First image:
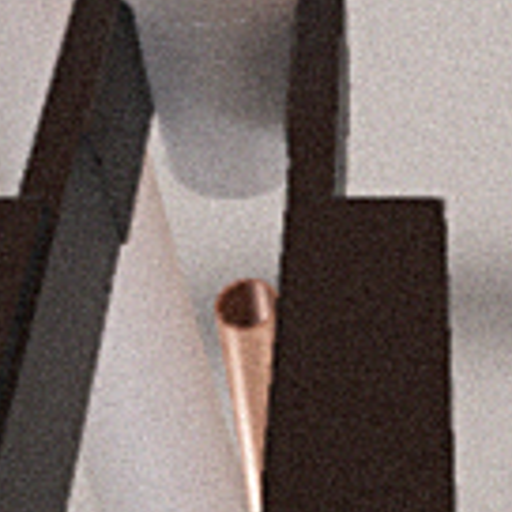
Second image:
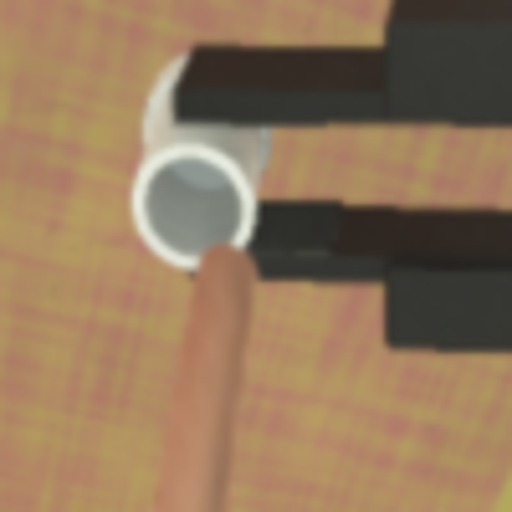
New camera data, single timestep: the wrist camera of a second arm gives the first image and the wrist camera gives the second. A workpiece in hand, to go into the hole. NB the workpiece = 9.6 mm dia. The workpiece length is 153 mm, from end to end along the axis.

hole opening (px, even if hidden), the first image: (238, 144)
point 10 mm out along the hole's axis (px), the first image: (245, 192)
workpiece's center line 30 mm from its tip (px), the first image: (261, 409)
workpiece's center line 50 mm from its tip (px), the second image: (202, 437)
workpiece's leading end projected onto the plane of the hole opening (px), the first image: (227, 184)
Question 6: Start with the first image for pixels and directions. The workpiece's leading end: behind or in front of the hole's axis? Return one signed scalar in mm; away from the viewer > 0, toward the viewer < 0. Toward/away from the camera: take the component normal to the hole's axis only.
-7.1
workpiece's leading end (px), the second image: (226, 274)
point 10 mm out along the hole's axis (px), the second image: (188, 233)
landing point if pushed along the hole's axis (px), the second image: (237, 204)
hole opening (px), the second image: (193, 208)
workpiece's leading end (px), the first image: (246, 303)
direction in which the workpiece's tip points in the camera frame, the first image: [0.01, -0.74, -0.67]
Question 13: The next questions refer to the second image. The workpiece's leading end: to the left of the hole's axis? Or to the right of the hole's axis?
right
